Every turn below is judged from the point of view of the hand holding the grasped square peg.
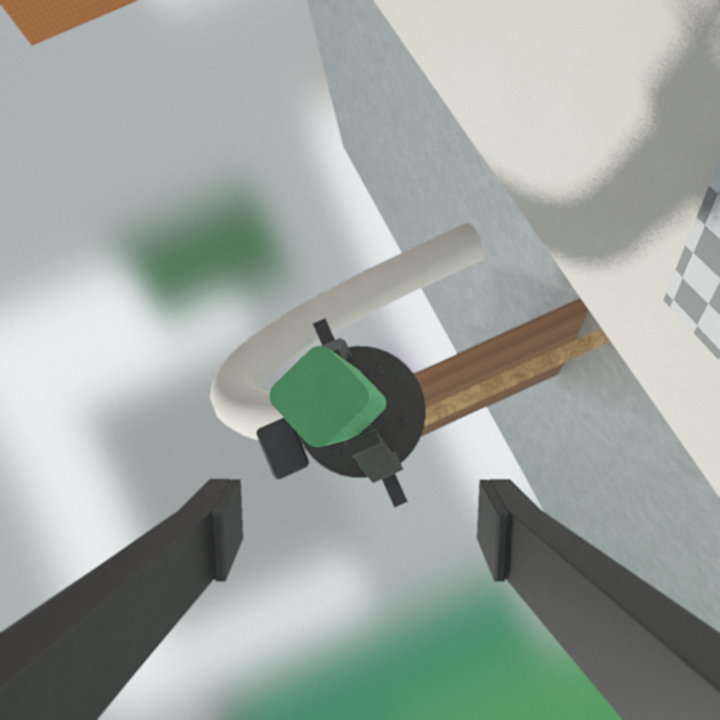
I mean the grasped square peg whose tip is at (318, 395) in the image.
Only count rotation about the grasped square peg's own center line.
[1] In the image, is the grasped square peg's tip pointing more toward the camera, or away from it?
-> toward
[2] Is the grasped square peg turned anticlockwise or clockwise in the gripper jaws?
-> clockwise
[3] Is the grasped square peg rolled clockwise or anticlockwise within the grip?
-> clockwise
